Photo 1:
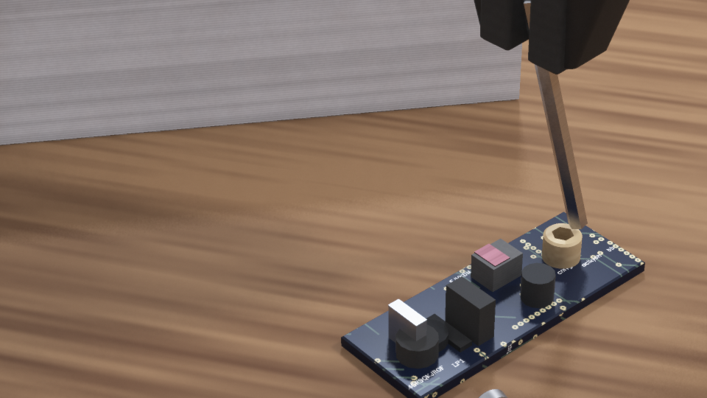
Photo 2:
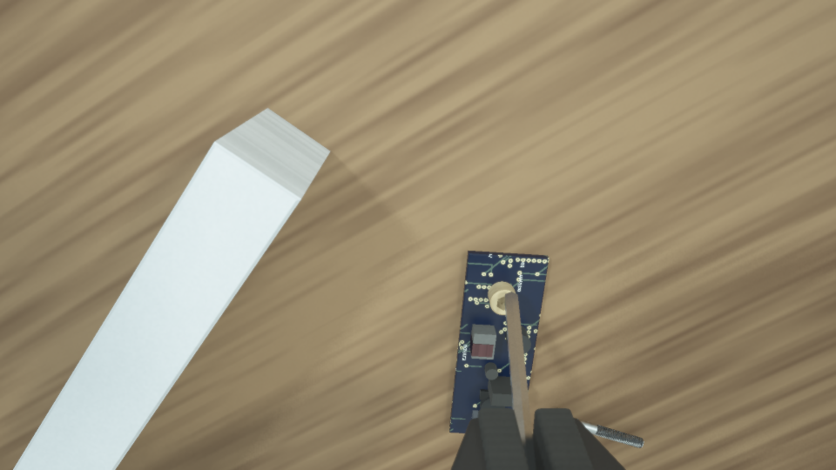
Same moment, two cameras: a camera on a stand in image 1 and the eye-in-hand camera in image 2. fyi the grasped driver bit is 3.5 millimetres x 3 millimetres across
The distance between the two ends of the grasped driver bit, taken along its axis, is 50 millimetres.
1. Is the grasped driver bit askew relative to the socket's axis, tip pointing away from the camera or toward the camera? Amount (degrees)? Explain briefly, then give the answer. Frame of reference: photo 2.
Tip at (510, 296)
30 mm back along its center line: (519, 393)
If it were straight, that would be at (534, 364)
The difference has a component of 26.0 px away from the camera
At about 4.36 px/mm, that's 26.0 / 4.36 = 6.0 mm
Its tail end leans asin(6.0 / 30) = 12° that way, so its tip points toward the camera
=> toward, 12 deg
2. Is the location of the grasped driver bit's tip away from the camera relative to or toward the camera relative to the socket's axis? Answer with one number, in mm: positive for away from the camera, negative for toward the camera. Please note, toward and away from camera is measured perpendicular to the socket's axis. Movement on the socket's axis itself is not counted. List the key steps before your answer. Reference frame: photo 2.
Photo 2: tip at (510, 296), socket at (504, 303)
Photo 1: tip at (578, 224), socket at (562, 233)
Let g be the gap along the axis, d the offset away from photo 2's camera, and s the offset to the right in photo 2
s ≈ 2.0 mm
In photo 2 it looks -1.1 mm out along the axis: 0.47 g + 0.88 d - 0.01 s = -1.1
In photo 1 it looks 1.9 mm out along the axis: 0.8 g - 0.58 d - 0.19 s = 1.9
Solving: g = 1.4 mm, d = -2.0 mm
=> -2.0
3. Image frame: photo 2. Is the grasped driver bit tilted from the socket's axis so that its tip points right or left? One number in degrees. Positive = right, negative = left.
+9
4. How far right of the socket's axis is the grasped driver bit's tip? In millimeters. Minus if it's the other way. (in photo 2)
+2.0
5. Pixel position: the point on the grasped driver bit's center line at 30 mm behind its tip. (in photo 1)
(551, 95)
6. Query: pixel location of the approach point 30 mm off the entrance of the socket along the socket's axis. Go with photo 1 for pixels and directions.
(574, 89)
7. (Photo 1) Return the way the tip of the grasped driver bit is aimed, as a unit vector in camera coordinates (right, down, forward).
[0.24, 0.71, 0.66]
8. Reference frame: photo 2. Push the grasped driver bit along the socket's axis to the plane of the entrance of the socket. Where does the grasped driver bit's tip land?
(510, 293)
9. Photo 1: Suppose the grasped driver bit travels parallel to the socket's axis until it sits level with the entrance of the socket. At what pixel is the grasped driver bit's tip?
(577, 230)
